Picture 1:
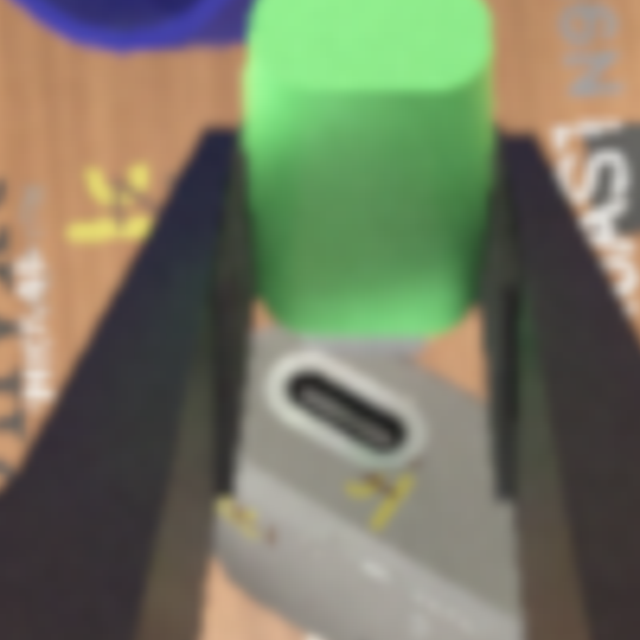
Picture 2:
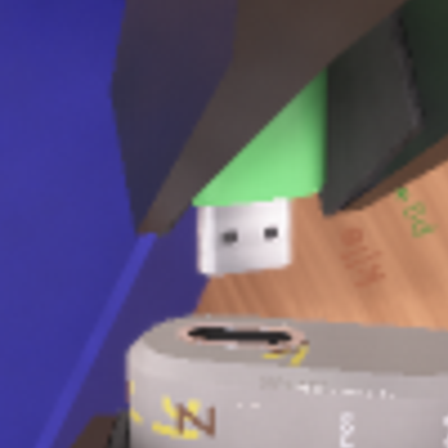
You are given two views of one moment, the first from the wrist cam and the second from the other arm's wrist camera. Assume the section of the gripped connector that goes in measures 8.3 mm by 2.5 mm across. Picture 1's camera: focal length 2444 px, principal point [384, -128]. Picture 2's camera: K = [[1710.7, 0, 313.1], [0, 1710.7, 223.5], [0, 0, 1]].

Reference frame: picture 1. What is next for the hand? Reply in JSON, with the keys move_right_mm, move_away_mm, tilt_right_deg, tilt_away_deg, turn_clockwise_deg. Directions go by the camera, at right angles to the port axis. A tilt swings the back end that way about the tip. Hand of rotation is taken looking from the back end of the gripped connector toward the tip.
{"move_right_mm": -1.3, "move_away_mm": -2.1, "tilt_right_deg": 0, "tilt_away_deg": 1, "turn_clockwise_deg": 32}
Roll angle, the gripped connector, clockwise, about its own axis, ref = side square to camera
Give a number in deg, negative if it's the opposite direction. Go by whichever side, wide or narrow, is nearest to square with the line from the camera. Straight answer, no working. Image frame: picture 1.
0
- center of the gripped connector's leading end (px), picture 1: [366, 338]
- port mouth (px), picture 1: [345, 410]
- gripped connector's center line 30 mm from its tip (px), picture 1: [370, 56]
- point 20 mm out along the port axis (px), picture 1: [347, 236]
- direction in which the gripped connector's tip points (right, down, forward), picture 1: [-0.01, 0.65, 0.76]
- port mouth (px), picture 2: [240, 335]
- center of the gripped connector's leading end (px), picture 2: [246, 267]
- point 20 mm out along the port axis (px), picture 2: [236, 105]
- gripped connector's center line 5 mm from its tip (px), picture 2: [245, 211]
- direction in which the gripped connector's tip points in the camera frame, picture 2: [0.00, 0.95, 0.30]
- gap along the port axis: 5.3 mm
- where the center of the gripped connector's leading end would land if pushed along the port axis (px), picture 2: [247, 325]
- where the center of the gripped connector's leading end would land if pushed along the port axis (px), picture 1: [365, 381]
